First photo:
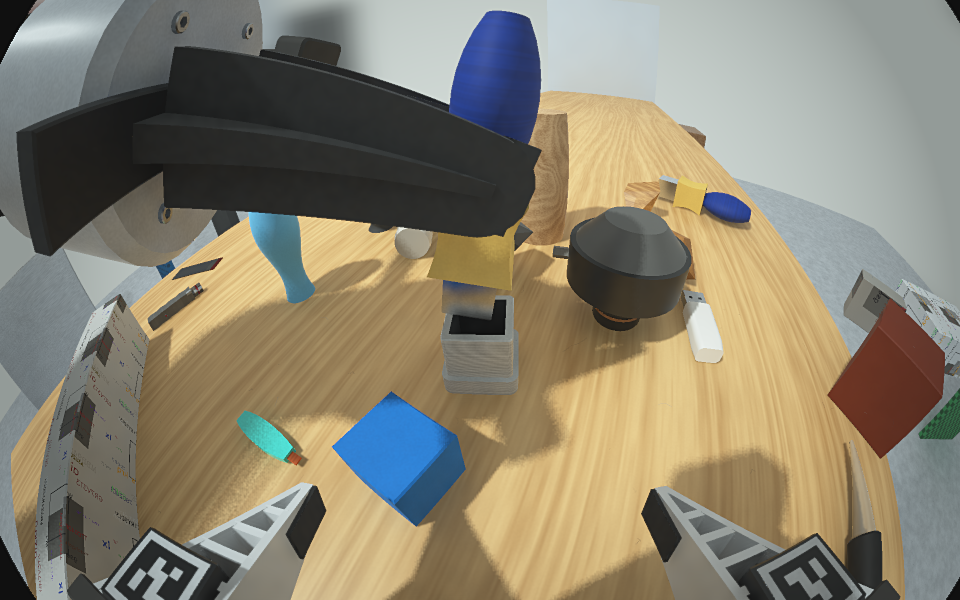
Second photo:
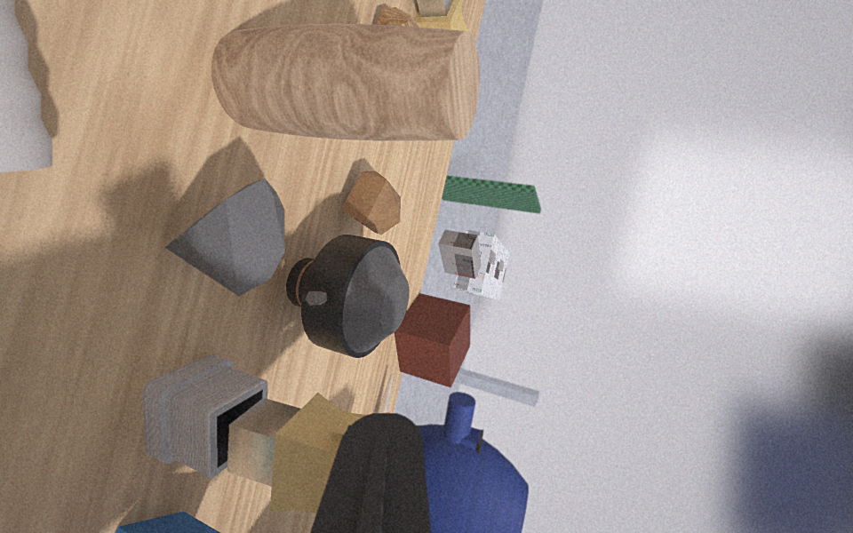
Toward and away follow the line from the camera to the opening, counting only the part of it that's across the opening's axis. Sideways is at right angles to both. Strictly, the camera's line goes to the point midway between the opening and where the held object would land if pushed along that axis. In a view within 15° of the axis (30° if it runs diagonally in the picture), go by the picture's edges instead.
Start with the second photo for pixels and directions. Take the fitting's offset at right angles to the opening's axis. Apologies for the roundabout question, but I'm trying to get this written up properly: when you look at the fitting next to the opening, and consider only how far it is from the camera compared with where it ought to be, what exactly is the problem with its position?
It's too close to the camera
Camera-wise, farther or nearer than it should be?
Nearer
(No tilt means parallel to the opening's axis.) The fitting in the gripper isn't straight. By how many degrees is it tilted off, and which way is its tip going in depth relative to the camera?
8.2°, tip toward the camera
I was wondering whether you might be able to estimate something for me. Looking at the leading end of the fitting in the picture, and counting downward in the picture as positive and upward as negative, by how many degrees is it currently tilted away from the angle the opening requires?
+5.7°
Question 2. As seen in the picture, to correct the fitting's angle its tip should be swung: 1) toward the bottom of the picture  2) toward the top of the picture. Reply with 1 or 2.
2
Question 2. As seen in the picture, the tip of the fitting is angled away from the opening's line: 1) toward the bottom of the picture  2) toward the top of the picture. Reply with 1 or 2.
1
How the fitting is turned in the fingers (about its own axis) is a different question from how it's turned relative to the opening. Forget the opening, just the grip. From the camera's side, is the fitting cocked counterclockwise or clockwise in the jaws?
clockwise
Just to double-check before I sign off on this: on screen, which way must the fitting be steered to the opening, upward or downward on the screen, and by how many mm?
Upward, 1.0 mm
